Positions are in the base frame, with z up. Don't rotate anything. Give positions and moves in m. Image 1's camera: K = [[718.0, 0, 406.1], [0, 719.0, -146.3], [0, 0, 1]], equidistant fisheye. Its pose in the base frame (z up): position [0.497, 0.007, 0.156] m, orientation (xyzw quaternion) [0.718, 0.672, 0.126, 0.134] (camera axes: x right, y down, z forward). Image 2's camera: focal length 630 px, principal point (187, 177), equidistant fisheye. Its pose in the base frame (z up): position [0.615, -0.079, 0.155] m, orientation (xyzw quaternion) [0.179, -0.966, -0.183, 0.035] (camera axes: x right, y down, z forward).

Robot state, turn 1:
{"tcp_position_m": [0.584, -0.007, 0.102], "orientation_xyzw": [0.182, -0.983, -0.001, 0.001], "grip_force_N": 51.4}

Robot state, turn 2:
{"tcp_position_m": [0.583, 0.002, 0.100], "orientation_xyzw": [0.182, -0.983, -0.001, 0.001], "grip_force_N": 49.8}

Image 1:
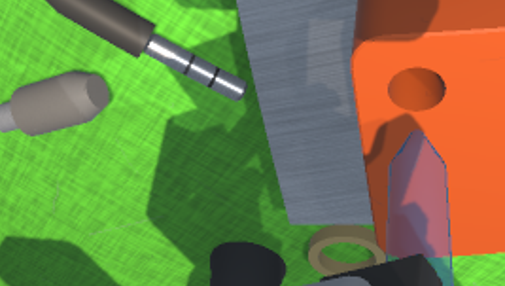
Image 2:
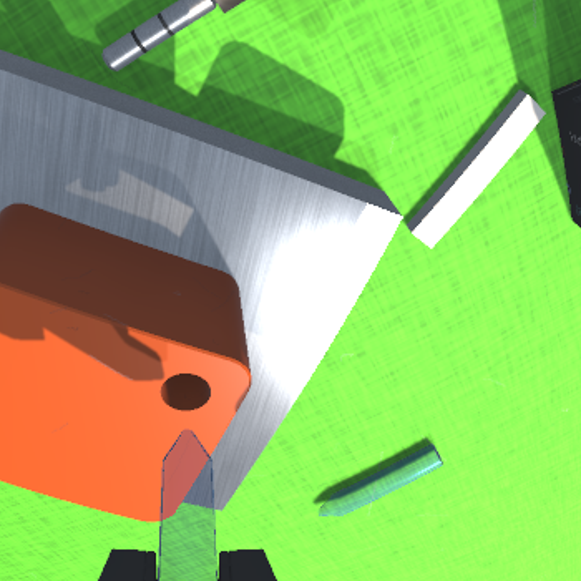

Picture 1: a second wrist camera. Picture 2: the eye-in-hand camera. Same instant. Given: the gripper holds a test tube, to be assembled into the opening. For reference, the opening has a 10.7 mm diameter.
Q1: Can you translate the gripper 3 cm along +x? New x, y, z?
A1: [0.613, 0.002, 0.100]
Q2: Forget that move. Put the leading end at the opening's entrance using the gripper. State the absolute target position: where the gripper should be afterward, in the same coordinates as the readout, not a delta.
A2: [0.583, 0.002, 0.088]
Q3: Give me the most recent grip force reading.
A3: 49.8 N
